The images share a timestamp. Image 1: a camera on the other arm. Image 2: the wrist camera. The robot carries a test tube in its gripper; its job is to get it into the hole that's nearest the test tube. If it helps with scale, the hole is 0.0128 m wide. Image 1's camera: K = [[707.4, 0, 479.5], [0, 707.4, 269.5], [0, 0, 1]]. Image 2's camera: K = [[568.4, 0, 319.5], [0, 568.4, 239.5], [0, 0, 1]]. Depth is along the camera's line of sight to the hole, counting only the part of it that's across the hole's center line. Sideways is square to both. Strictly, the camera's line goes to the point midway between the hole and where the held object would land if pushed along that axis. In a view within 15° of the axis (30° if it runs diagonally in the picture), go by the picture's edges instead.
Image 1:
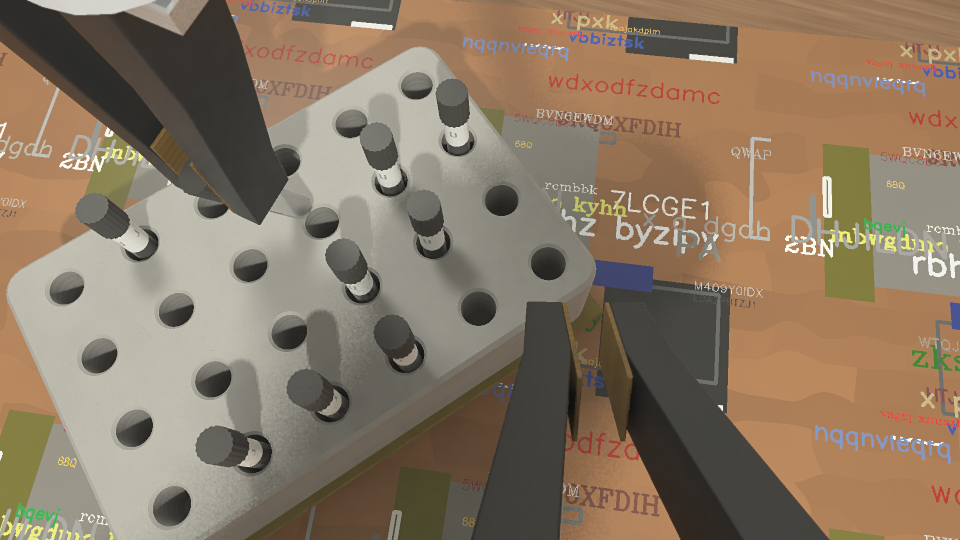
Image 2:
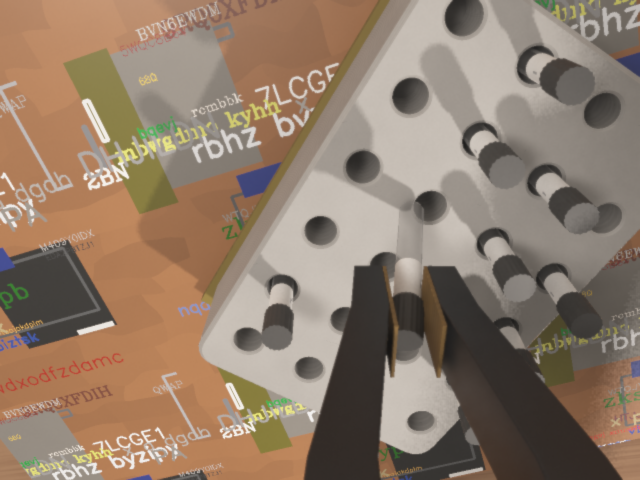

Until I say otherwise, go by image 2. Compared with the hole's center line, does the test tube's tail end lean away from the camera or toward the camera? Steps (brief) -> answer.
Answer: Tip at (411, 209)
50 mm back along its center line: (406, 317)
If it were straight, that would be at (435, 277)
The difference has a component of 34.0 px away from the camera
At about 2.76 px/mm, that's 34.0 / 2.76 = 12.3 mm
Its tail end leans asin(12.3 / 50) = 14° that way, so its tip points toward the camera
Answer: away
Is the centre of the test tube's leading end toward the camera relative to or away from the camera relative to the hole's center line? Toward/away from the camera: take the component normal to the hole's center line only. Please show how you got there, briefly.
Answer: Image 2: tip at (411, 209), hole at (430, 207)
Image 1: tip at (302, 207), hole at (321, 221)
Let g be the gap along the axis, d the offset away from image 2's camera, and s the offset to the right in image 2
s ≈ -6.8 mm
In image 2 it looks -2.2 mm out along the axis: 0.44 g + 0.9 d + 0.03 s = -2.2
In image 1 it looks 7.9 mm out along the axis: 0.45 g - 0.73 d - 0.52 s = 7.9
Solving: g = 3.4 mm, d = -3.9 mm
Answer: toward
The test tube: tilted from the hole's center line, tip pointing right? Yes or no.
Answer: yes
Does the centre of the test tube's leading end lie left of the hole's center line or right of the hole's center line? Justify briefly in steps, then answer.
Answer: Tip at (411, 209), hole at (430, 207)
Gap along the axis ≈ 3.4 mm
Pushed straight in, it lands at (410, 205)
Its miss has a component of 18.2 px left
Scale that way ≈ 2.68 px/mm
Offset = 18.2 / 2.68 = 6.8 mm
Answer: left
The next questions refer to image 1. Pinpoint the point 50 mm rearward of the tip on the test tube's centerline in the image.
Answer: (213, 182)
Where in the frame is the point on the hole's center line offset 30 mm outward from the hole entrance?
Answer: (299, 186)
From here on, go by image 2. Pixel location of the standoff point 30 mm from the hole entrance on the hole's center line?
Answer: (445, 243)
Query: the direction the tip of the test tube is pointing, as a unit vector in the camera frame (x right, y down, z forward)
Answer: [0.14, -0.72, 0.68]
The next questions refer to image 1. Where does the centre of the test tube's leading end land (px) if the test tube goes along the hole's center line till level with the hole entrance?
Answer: (304, 211)
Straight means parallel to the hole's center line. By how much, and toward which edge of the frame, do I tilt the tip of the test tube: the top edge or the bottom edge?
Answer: 14° toward the bottom edge
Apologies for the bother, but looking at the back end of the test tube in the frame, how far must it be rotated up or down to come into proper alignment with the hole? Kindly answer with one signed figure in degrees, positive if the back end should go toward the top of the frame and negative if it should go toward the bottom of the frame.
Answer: +14°
